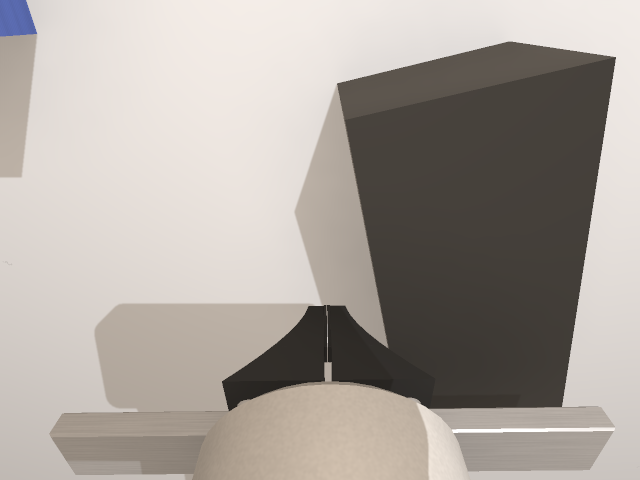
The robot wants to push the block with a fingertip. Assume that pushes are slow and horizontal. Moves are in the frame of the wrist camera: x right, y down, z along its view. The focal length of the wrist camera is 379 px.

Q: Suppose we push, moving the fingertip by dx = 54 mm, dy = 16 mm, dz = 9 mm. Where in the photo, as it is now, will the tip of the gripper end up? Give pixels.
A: (473, 350)

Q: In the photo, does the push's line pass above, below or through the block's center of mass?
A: Below it

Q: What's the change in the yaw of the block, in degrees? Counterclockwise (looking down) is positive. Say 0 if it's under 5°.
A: 32

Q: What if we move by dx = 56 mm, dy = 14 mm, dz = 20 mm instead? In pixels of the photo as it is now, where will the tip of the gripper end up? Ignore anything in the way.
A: (467, 337)

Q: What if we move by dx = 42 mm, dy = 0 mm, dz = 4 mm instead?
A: (445, 310)

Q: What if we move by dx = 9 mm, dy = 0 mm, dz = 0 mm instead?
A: (352, 312)

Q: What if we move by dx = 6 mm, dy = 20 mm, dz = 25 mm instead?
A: (341, 349)

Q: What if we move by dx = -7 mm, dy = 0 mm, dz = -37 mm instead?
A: (299, 341)

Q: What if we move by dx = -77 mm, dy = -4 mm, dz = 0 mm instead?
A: (100, 301)
